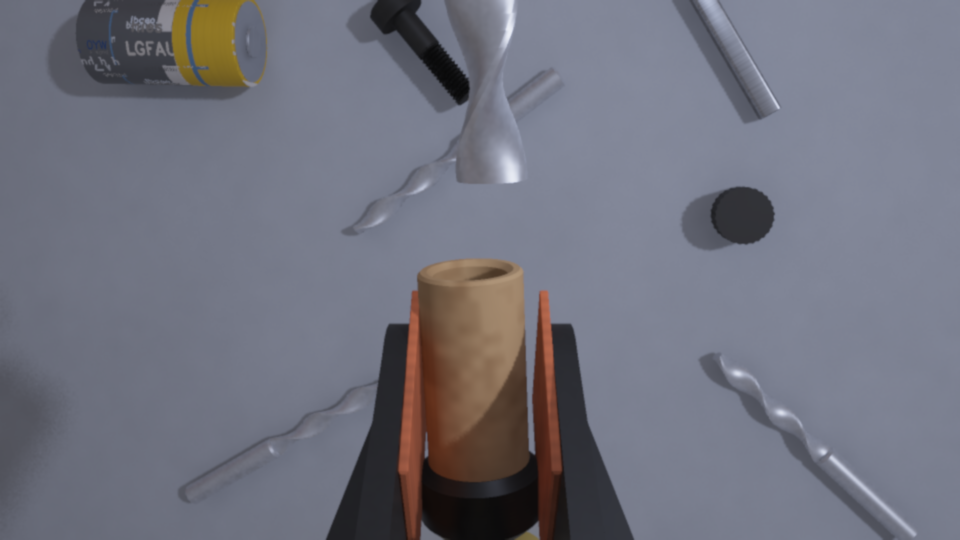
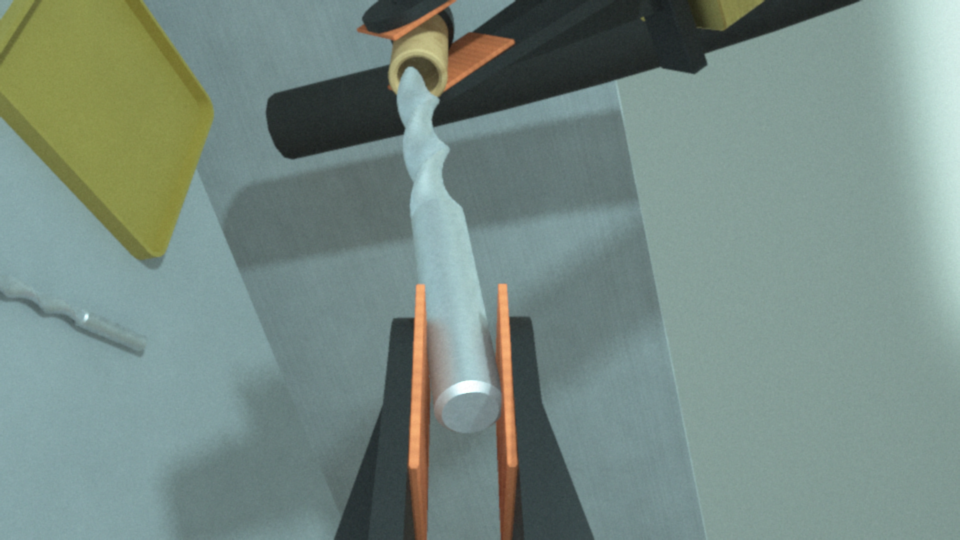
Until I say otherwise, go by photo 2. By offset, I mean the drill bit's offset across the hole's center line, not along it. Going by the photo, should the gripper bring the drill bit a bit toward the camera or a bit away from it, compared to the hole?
A bit away from the camera, 3.5 mm.
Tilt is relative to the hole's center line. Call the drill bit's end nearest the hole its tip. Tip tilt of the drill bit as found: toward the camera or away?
As found, the tip is tilted 2.2° away from the camera.
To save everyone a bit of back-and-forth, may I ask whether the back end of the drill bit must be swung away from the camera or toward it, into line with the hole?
Away
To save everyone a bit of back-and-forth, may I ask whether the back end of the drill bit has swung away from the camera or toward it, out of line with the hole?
Toward
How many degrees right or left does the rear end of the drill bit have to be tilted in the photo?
5.8° left.
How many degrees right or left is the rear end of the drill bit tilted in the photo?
5.8° right.
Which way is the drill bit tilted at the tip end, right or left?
Left
